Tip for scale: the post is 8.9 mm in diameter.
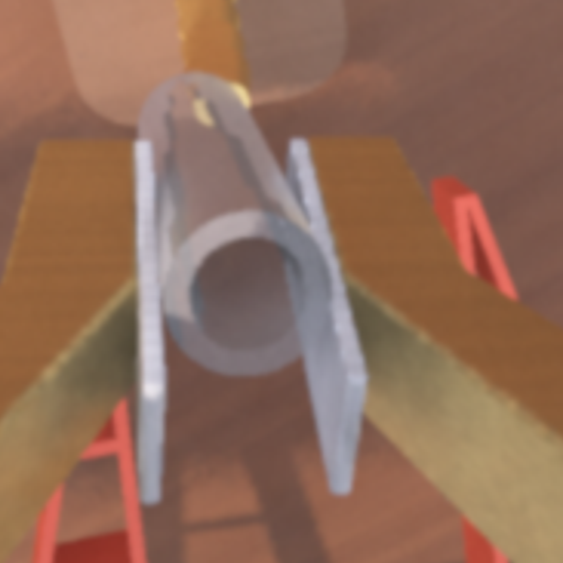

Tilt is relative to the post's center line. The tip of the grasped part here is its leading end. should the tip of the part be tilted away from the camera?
no
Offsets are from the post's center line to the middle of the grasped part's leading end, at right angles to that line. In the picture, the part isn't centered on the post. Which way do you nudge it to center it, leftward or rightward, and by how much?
Rightward, 3.8 mm
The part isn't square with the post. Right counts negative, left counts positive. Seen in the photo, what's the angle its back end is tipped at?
-4°
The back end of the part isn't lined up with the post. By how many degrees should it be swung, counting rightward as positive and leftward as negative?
-4°
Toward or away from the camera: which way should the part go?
Away from the camera
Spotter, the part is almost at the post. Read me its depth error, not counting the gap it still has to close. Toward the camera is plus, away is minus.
+1.7 mm
